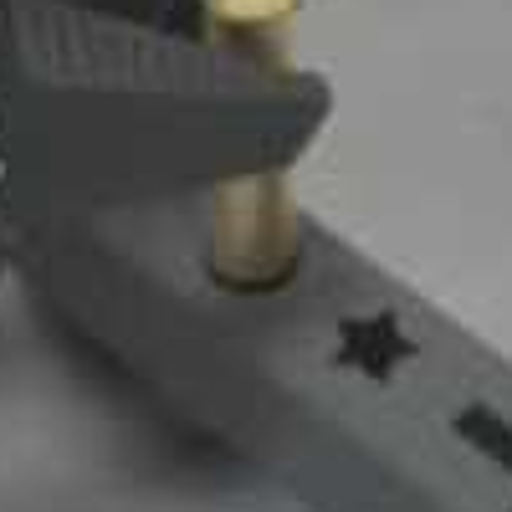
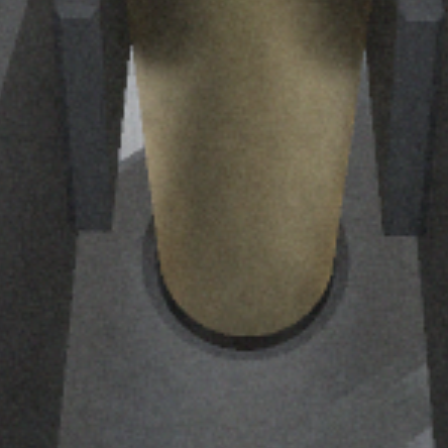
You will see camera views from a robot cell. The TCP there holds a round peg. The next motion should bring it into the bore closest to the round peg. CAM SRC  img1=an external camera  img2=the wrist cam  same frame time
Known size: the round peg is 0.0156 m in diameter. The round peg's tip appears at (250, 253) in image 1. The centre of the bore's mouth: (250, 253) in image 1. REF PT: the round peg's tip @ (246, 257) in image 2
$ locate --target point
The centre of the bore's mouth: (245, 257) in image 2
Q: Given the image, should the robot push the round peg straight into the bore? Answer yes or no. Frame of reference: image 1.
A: Yes. It's lined up and straight, so push it straight in.
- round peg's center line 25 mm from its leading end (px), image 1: (249, 167)
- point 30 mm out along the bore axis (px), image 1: (249, 149)
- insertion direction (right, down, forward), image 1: [0.06, 0.66, 0.75]
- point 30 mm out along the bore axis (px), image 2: (245, 122)
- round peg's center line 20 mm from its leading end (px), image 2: (246, 173)
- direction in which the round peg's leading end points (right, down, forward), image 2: [0.04, 0.51, 0.86]
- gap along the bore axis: 0 mm
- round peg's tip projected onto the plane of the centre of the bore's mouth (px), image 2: (246, 258)
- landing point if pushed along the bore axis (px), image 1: (250, 253)
